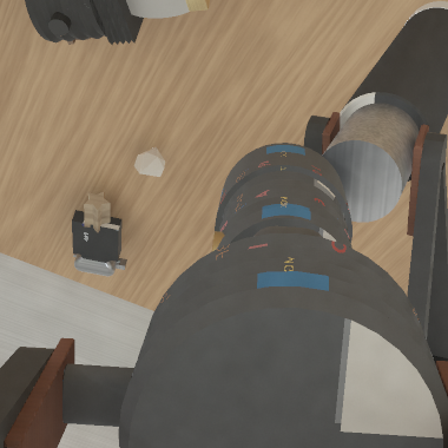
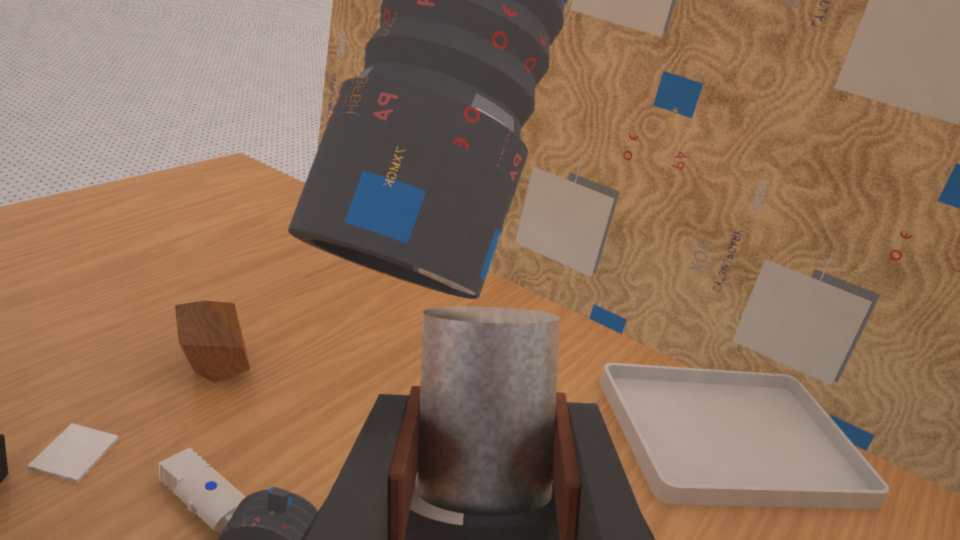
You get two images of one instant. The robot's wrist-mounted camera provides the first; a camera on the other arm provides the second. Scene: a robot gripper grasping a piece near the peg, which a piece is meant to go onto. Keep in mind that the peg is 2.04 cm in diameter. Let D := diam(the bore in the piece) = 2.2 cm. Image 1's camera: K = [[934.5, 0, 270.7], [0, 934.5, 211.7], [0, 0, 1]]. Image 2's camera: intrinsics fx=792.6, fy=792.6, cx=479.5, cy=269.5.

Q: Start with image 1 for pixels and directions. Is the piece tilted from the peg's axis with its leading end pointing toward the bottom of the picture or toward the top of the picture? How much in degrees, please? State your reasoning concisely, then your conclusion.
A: Leading end at (283, 203)
50 mm back along its center line: (283, 278)
If it were straight, that would be at (204, 313)
The difference has a component of 39.4 px toward the top of the picture
At about 4.77 px/mm, that's 39.4 / 4.77 = 8.3 mm
Its tail end leans asin(8.3 / 50) = 10° that way, so its leading end points toward the bottom of the picture
Final answer: 10° down

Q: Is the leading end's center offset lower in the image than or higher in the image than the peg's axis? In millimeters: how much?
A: 4.6 mm lower

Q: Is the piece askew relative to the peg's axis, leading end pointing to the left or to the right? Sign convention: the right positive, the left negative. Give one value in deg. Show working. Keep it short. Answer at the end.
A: Leading end at (283, 203)
50 mm back along its center line: (283, 278)
If it were straight, that would be at (204, 313)
The difference has a component of 76.2 px to the right
At about 5.3 px/mm, that's 76.2 / 5.3 = 14.4 mm
Its tail end leans asin(14.4 / 50) = 17° that way, so its leading end points to the left
Final answer: -17

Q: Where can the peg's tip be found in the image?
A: (357, 182)

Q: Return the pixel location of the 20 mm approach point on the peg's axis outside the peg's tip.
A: (336, 218)

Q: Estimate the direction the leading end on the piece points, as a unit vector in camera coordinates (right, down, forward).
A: [0.01, -0.28, 0.96]

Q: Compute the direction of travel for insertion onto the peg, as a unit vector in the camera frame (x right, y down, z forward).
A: [0.30, -0.41, 0.86]

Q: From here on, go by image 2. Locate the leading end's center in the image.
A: (383, 266)

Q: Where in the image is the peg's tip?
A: (491, 314)

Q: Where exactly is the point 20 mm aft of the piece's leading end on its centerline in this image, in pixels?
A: (430, 137)

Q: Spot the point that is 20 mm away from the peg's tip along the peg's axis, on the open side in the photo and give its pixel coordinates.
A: (497, 179)

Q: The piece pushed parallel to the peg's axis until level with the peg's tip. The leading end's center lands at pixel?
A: (382, 314)

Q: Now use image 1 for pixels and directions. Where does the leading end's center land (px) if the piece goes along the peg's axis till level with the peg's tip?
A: (291, 191)

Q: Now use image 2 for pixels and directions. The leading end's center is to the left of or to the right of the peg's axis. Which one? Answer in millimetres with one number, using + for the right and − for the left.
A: -15.9

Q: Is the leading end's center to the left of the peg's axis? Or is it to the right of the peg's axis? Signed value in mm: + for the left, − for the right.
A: 15.9
